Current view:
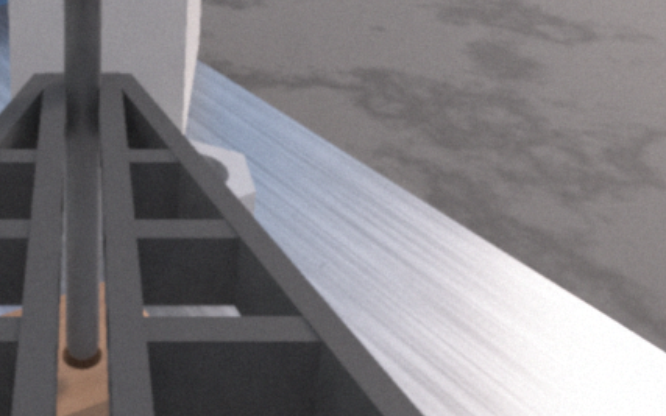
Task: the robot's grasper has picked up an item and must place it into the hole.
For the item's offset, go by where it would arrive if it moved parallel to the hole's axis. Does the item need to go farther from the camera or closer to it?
Farther from the camera, by 2.1 mm.
